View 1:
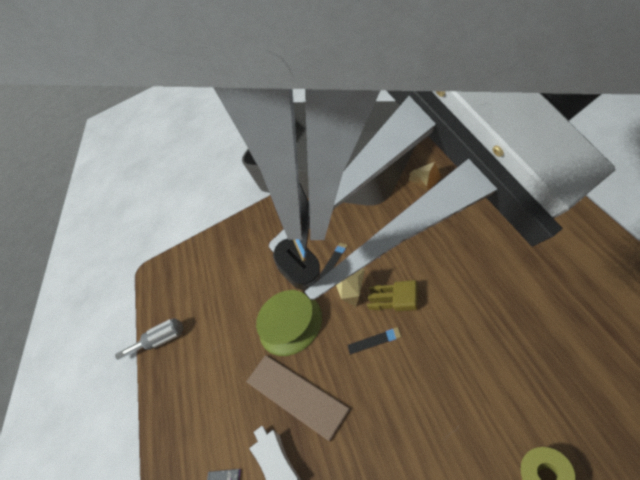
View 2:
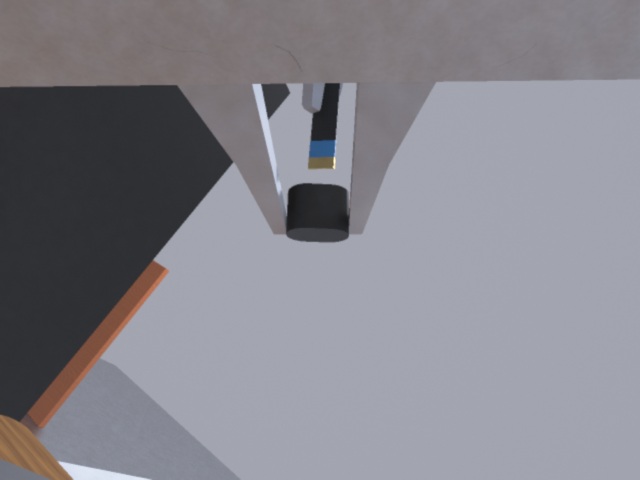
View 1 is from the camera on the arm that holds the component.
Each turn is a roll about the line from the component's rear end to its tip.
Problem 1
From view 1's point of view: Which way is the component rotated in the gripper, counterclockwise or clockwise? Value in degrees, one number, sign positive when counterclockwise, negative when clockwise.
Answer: +25
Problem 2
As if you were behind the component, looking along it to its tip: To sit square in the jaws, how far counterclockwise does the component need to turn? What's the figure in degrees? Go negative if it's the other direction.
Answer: -25
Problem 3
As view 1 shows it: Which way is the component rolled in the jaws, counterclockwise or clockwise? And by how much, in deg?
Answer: Counterclockwise, 25°
